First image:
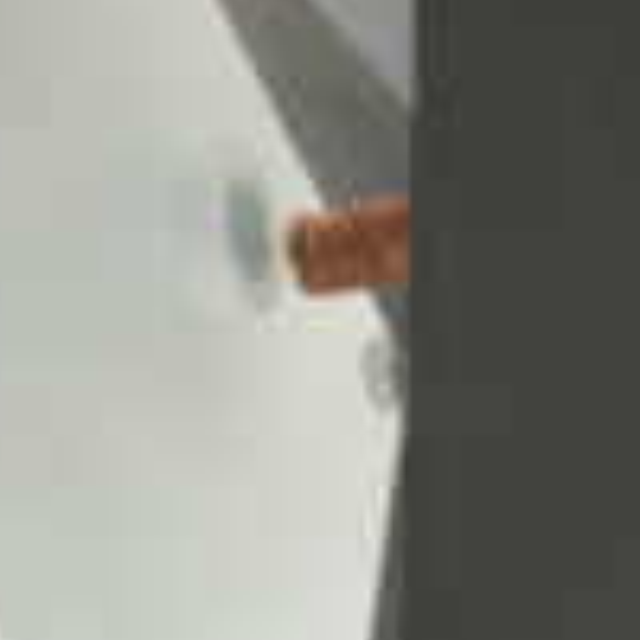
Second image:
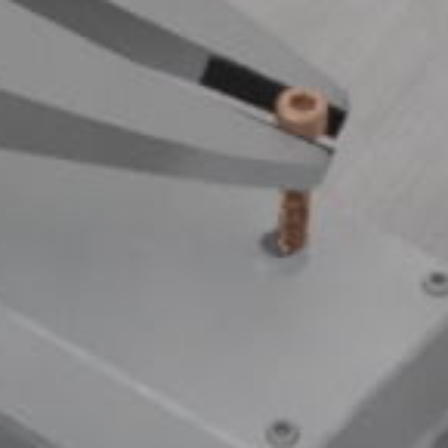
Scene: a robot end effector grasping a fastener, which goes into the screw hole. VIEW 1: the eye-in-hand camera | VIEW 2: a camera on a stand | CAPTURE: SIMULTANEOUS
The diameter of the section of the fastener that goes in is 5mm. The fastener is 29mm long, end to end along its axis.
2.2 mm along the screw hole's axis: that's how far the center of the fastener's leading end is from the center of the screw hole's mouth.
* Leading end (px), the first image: (300, 256)
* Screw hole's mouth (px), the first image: (248, 227)
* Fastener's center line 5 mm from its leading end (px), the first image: (383, 243)
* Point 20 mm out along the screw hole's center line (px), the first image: (588, 172)
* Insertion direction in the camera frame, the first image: [-0.97, 0.09, 0.24]
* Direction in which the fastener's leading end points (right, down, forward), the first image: [-0.97, 0.09, 0.24]
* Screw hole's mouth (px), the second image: (279, 243)
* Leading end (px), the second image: (291, 241)
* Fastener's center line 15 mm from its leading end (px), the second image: (297, 172)
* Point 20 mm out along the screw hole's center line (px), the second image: (286, 150)
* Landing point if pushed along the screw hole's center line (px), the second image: (291, 251)
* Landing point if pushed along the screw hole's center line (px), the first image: (265, 262)

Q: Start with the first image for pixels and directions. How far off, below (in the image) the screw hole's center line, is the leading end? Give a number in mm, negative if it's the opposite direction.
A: 2

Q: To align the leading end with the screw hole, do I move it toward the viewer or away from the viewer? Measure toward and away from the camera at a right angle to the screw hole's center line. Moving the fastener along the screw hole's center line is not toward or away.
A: Toward

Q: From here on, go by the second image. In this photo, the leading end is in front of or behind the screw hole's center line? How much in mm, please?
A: 2 mm in front

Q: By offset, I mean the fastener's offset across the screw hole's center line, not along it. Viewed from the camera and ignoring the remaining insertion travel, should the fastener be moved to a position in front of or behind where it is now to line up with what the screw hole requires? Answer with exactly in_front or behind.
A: behind
